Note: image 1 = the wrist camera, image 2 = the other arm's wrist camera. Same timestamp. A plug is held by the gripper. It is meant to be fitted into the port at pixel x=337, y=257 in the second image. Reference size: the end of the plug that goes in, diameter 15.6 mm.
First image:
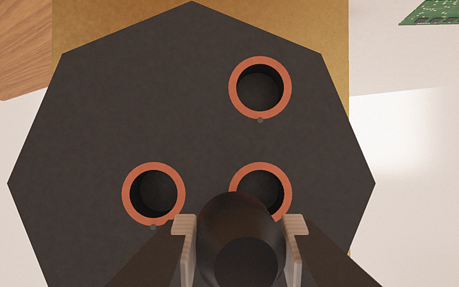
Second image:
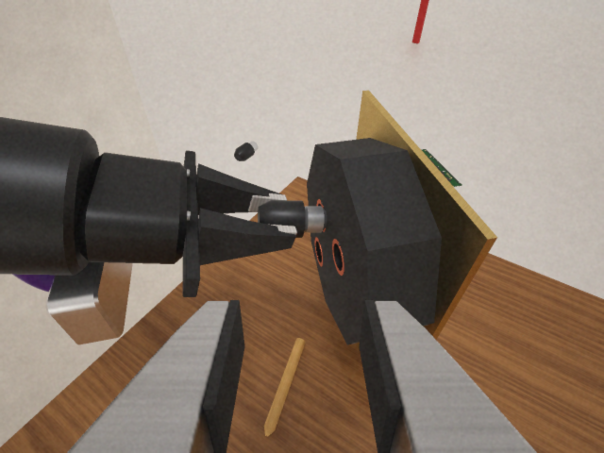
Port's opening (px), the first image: (153, 193)
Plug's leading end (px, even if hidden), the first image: (229, 213)
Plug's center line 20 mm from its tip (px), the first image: (236, 236)
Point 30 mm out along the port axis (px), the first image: (128, 207)
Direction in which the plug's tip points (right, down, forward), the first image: [-0.10, -0.11, 0.99]
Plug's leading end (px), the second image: (324, 219)
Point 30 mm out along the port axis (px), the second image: (285, 266)
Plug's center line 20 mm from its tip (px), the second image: (291, 219)
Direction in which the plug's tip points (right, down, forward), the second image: [0.98, 0.01, 0.20]
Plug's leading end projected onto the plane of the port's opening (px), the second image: (326, 219)
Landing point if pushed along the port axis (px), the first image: (229, 213)
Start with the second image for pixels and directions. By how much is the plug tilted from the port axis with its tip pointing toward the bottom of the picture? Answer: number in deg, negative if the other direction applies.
9
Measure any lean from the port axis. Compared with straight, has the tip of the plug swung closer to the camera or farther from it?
farther
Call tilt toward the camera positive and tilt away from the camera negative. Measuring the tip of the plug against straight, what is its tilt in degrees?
-2°
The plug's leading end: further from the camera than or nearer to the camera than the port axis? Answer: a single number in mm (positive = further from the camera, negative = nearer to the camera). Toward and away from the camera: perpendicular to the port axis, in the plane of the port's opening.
11.7
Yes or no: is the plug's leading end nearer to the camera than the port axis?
No
